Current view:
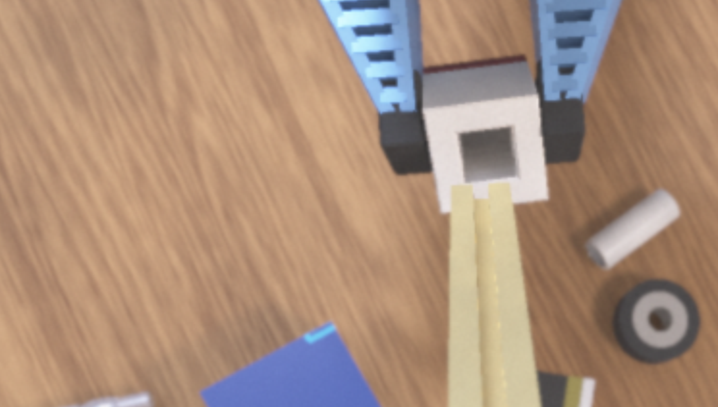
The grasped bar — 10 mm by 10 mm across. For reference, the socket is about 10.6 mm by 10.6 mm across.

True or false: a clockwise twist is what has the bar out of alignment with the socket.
True
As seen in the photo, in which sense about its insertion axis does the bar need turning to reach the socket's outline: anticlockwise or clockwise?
anticlockwise
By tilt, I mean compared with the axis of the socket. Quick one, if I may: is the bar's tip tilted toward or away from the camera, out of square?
Away
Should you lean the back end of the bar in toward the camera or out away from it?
away
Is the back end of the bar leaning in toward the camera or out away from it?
toward
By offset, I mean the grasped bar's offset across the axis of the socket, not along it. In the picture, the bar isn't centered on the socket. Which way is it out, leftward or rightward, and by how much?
Leftward, 2.3 mm
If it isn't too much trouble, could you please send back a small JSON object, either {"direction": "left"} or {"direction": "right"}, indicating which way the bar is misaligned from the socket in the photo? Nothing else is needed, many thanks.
{"direction": "left"}
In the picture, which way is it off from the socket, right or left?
left
